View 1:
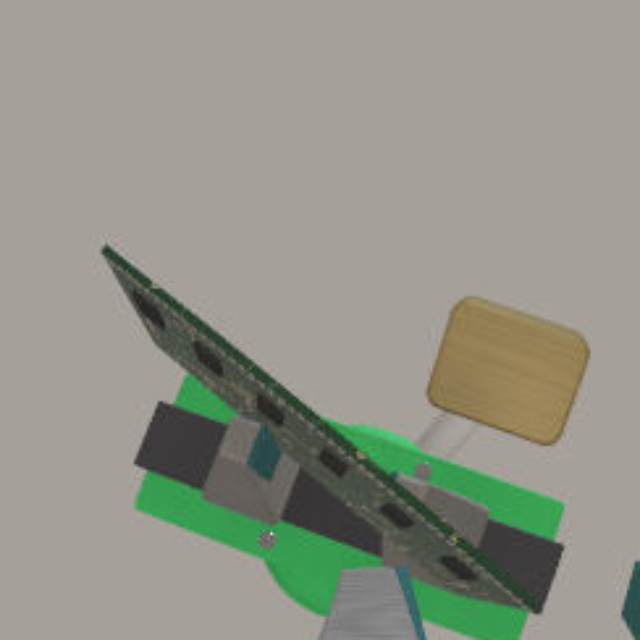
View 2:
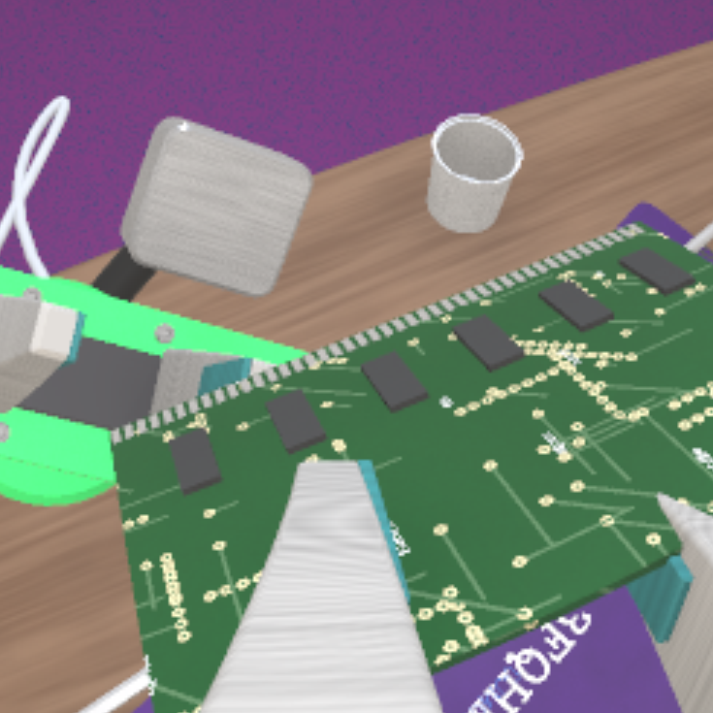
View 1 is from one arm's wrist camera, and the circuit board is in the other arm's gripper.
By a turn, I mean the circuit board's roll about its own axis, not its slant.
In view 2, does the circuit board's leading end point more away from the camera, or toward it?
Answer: Away
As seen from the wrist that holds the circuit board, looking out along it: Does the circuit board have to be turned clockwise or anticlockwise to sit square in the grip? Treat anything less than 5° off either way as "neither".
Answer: Clockwise
